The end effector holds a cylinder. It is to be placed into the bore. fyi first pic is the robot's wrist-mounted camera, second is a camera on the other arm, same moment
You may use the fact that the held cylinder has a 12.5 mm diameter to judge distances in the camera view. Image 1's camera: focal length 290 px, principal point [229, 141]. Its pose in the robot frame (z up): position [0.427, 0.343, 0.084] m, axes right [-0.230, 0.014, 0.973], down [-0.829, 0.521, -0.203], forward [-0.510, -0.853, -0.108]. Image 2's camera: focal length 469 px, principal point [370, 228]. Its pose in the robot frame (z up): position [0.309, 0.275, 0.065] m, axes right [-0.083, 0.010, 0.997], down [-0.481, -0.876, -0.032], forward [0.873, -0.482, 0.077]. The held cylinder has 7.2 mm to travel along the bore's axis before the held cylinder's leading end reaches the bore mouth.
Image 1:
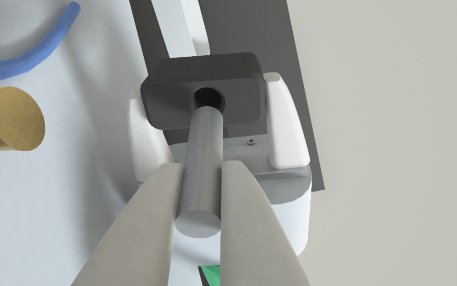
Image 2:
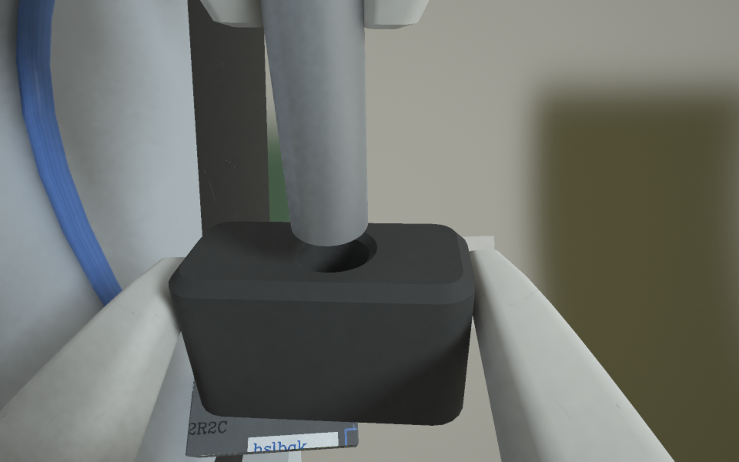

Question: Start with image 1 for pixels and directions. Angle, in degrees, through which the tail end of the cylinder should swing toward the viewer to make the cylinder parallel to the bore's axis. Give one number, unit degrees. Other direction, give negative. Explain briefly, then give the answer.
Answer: If it were straight, the cylinder would be seen about 28° from end-on
It's seen about 34° from end-on
Its tail end leans 34 - 28 = 6° away from the viewer, so its tip points toward the viewer
Answer: 6
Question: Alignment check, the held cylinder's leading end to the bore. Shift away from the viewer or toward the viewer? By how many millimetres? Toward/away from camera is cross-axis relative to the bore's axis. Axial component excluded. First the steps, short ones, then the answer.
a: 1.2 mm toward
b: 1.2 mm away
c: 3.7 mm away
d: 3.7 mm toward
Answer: Image 1: tip at [207, 119], bore at [206, 103]
Image 2: tip at [329, 222], bore at [333, 247]
Let g be the gap along the axis, d the offset away from image 1's camera, and s the offset to the right in image 1
s ≈ 1.5 mm
In image 1 it looks 6.4 mm out along the axis: 0.42 g + 0.91 d - 0.01 s = 6.4
In image 2 it looks 4.2 mm out along the axis: 0.86 g - 0.46 d - 0.23 s = 4.2
Solving: g = 7.3 mm, d = 3.7 mm
Answer: d
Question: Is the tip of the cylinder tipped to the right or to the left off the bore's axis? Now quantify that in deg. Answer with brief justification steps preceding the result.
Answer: Tip at [207, 119]
30 mm back along its center line: [202, 172]
If it were straight, that would be at [199, 164]
The difference has a component of 5.0 px to the right
At about 3.18 px/mm, that's 5.0 / 3.18 = 1.6 mm
Its tail end leans asin(1.6 / 30) = 3° that way, so its tip points to the left
Answer: left, 3°
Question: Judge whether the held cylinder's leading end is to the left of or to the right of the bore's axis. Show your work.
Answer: Tip at [207, 119], bore at [206, 103]
Gap along the axis ≈ 7.2 mm
Pushed straight in, it lands at [208, 111]
Its miss has a component of 3.5 px to the right
Scale that way ≈ 2.4 px/mm
Offset = 3.5 / 2.4 = 1.5 mm
Answer: right
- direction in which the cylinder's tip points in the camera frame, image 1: [-0.01, -0.63, 0.78]
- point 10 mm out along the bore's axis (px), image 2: [329, 196]
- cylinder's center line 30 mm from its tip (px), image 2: [314, 26]
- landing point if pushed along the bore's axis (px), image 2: [332, 260]
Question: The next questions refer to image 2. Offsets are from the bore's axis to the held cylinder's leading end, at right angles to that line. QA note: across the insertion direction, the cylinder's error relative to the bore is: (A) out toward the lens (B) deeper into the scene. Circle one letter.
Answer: A
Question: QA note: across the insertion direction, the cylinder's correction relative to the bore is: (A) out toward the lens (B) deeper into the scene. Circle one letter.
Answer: B
